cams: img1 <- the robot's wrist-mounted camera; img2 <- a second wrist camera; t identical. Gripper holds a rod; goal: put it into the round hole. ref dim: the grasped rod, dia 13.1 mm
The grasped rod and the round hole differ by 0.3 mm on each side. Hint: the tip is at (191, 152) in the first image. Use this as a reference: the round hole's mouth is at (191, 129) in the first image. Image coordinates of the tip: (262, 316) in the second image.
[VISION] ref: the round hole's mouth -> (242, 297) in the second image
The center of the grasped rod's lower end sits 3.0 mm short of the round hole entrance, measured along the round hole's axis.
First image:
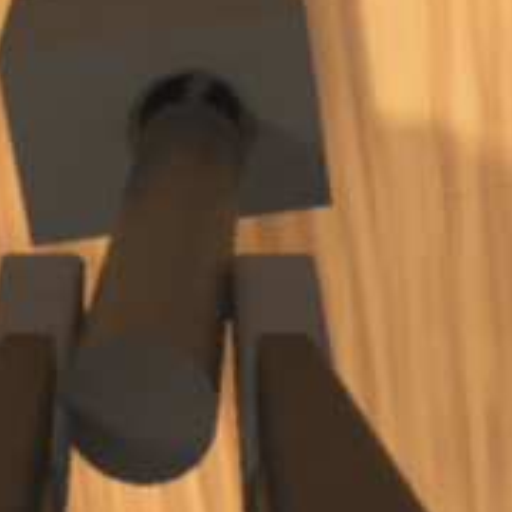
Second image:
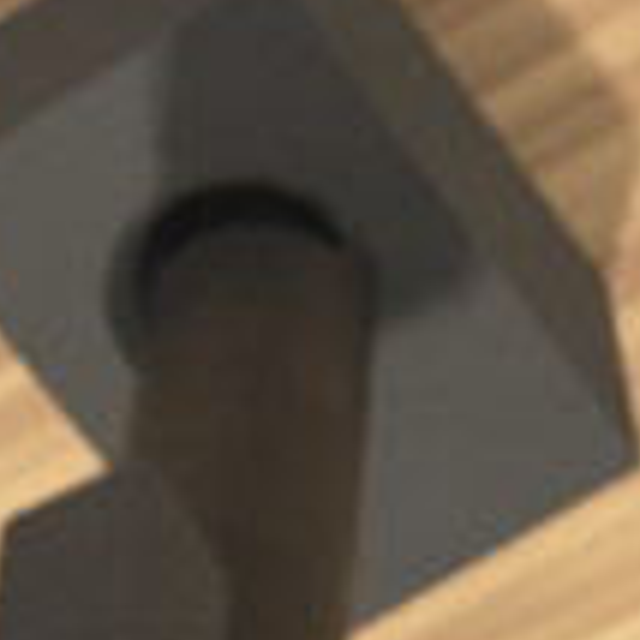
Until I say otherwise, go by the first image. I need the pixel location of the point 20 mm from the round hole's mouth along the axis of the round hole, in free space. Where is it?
(196, 226)
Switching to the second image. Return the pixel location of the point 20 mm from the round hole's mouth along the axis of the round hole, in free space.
(227, 501)
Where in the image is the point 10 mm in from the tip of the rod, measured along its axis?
(245, 438)
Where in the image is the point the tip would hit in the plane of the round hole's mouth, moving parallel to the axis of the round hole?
(264, 289)
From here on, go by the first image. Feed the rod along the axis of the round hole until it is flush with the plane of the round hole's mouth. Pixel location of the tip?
(190, 139)
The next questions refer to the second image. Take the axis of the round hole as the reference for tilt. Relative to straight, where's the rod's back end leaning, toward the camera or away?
It's leaning away from the camera.
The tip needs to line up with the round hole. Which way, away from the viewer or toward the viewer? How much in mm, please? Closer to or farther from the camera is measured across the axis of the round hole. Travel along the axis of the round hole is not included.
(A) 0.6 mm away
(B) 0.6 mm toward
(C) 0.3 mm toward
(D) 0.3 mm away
A
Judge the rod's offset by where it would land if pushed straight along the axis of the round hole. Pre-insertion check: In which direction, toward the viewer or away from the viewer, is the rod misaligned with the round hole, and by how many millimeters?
Toward the viewer, 0.6 mm
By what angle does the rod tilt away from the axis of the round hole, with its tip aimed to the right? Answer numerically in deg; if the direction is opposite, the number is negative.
+3
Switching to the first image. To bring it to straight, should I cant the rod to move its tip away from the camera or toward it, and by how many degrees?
Tip toward the camera, 8°
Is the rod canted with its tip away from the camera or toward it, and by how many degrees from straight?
Tip away from the camera, 8°
